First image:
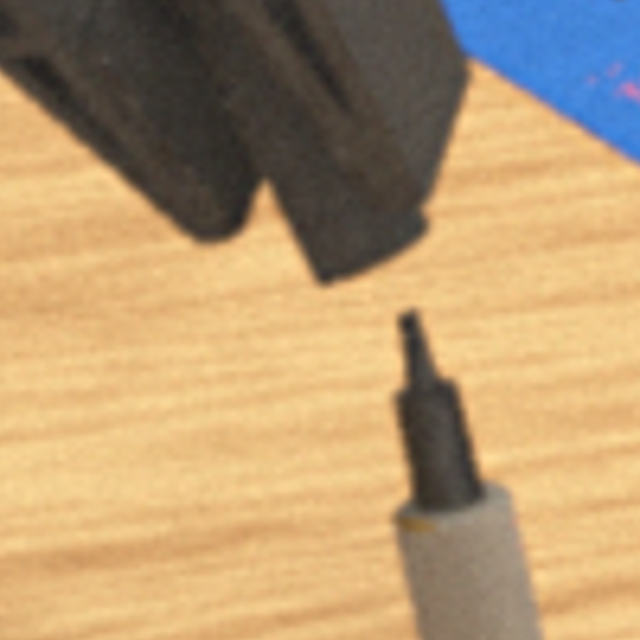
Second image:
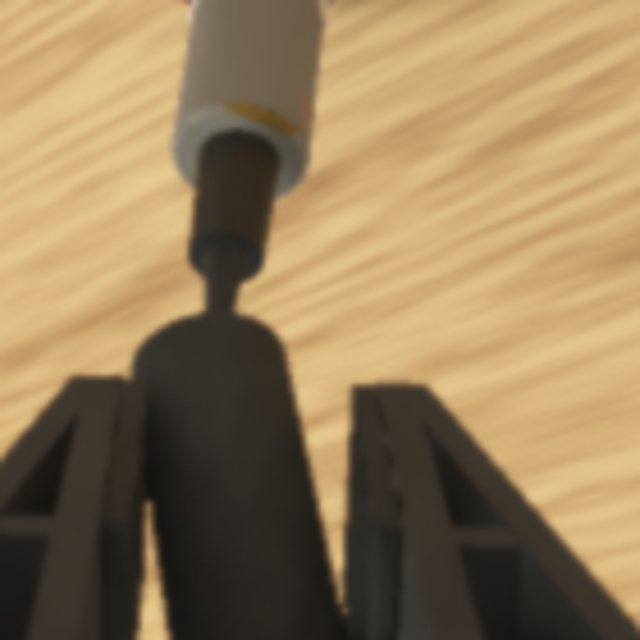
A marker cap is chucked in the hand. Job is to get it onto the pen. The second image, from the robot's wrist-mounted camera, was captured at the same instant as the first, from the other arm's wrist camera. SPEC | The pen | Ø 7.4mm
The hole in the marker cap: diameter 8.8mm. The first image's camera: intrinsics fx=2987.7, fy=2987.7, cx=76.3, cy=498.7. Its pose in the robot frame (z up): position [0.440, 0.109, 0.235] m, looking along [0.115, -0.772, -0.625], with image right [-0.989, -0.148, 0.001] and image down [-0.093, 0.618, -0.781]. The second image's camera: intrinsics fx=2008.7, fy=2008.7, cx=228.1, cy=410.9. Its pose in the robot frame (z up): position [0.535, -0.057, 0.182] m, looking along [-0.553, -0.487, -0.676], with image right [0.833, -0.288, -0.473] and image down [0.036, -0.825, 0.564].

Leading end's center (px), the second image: [208, 364]
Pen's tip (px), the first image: [407, 312]
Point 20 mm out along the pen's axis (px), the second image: [190, 527]
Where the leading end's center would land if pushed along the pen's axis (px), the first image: [390, 324]
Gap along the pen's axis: 7 mm
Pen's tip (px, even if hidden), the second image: [216, 329]
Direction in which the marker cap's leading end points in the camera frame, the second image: [-0.14, -0.73, 0.67]
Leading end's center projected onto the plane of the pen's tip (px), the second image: [216, 300]
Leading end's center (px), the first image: [375, 257]
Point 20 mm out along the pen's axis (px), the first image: [362, 114]
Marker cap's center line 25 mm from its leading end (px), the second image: [254, 621]
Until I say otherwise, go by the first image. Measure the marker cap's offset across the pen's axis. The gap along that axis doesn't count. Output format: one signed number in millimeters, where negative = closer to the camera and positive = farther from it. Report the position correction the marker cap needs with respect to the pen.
3
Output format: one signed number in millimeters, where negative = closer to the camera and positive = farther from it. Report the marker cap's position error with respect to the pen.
-3
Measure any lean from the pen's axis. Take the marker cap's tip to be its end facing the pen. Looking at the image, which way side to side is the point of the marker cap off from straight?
Right
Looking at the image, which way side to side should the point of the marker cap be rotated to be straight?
Left
